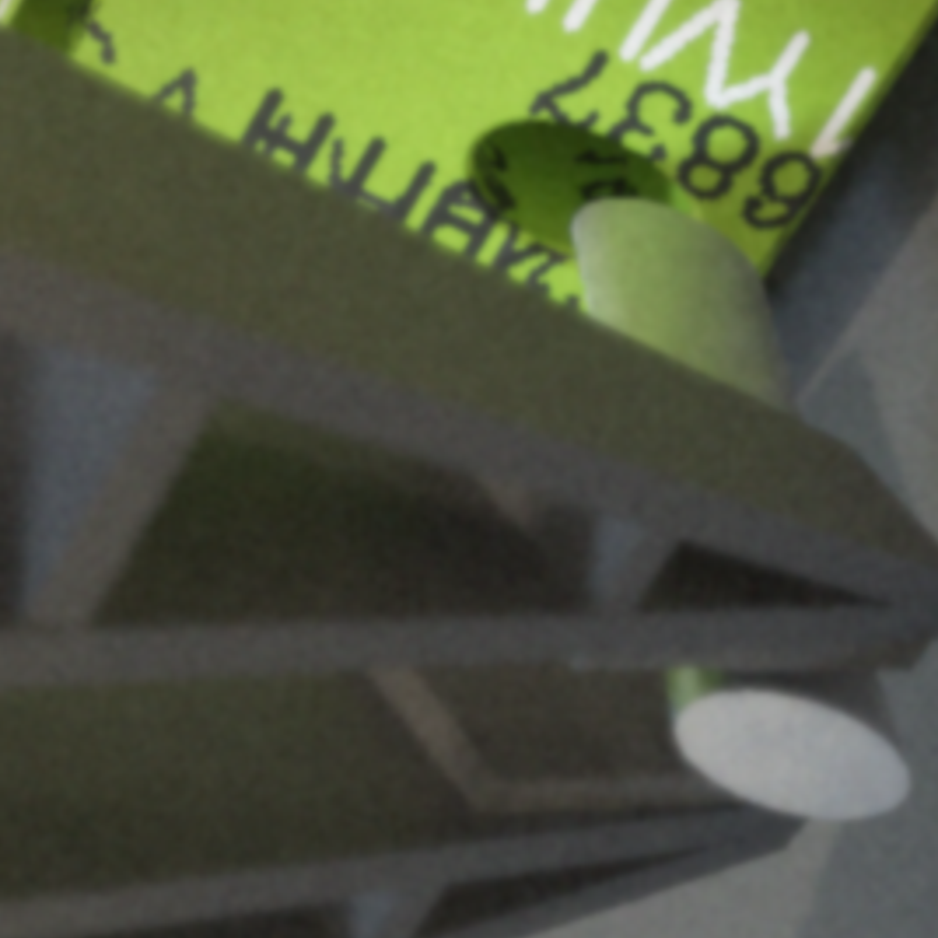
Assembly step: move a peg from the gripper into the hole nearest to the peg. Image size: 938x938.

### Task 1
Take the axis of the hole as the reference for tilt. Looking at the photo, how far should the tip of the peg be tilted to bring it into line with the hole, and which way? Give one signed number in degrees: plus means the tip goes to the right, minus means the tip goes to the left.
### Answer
-2°

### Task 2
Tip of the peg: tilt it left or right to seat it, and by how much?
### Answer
Left by 2°

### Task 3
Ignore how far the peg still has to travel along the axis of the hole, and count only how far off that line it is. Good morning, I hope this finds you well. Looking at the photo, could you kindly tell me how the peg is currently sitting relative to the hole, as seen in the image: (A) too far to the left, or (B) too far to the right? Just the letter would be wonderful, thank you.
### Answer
B

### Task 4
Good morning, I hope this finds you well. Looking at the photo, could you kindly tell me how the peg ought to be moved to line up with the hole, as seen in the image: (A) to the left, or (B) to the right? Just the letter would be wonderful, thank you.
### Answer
A

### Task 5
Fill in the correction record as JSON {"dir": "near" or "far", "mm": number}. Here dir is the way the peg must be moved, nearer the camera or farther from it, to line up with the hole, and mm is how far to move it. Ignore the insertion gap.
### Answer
{"dir": "near", "mm": 3.7}
